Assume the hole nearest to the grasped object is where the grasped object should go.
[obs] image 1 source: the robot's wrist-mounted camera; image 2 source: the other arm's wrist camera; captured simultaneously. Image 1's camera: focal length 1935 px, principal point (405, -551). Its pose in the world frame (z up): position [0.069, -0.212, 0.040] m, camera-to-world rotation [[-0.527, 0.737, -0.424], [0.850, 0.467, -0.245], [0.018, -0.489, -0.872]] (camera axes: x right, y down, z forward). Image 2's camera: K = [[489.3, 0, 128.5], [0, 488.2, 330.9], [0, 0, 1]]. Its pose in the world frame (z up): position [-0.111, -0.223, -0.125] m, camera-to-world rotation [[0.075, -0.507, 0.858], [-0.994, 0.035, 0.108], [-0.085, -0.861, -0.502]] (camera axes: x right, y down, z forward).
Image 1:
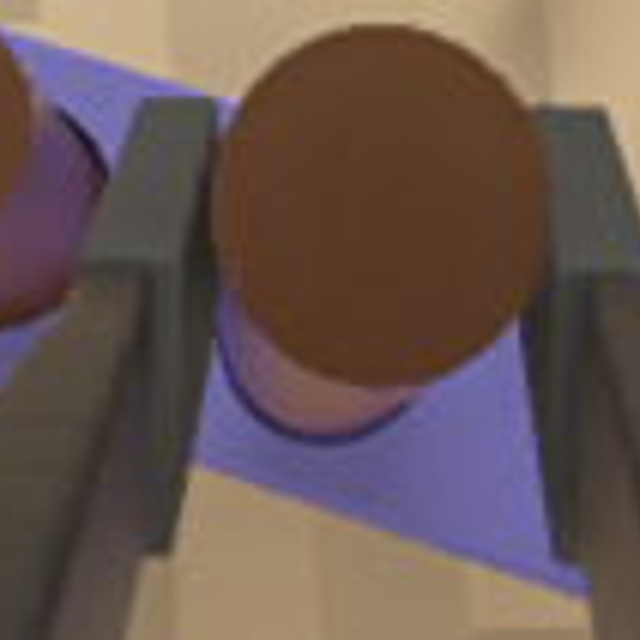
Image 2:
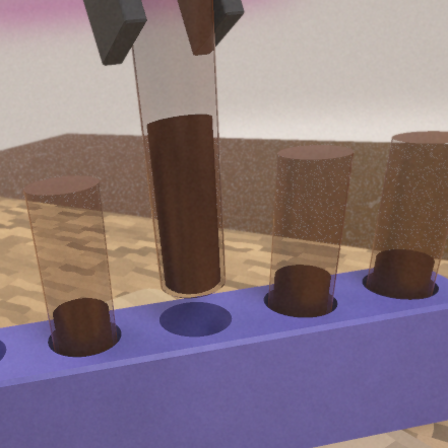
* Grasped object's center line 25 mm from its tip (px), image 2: (187, 218)

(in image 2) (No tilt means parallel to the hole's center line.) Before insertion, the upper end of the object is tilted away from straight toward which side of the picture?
Left
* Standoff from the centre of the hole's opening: 14 mm
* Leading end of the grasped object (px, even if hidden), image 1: (325, 317)
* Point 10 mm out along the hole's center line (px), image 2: (194, 294)
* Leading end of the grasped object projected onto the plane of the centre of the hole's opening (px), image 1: (327, 328)
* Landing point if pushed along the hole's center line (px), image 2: (193, 317)

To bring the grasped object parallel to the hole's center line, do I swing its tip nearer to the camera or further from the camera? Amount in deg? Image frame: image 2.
1.1° nearer
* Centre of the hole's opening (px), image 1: (327, 320)
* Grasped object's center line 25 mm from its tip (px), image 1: (335, 297)
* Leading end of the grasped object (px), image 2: (193, 284)
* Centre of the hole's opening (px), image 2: (195, 318)

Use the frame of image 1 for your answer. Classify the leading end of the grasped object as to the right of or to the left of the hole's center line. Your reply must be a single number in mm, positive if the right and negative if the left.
0
